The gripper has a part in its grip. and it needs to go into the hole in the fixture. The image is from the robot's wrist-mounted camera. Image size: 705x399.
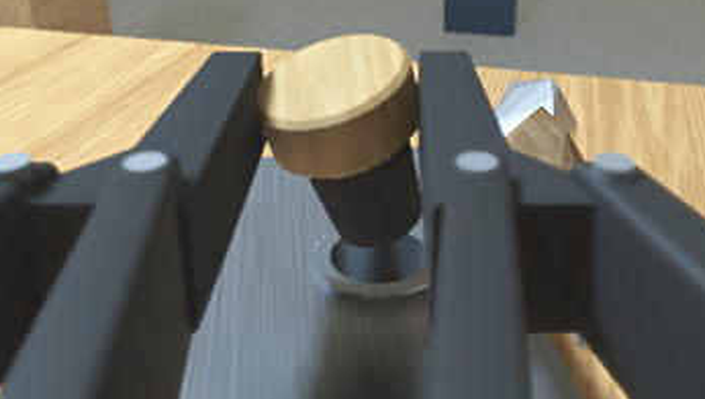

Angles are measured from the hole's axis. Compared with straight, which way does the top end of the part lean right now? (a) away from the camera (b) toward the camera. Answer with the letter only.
b

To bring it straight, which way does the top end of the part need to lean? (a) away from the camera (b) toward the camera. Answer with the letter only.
a

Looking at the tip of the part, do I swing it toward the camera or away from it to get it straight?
Toward

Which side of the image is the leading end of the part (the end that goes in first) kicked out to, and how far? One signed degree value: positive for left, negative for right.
-15°

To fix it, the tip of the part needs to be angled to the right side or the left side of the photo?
It needs to be angled to the left side.

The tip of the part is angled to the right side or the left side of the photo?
It is angled to the right side.

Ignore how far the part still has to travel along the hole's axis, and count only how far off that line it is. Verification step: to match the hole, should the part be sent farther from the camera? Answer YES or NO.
YES
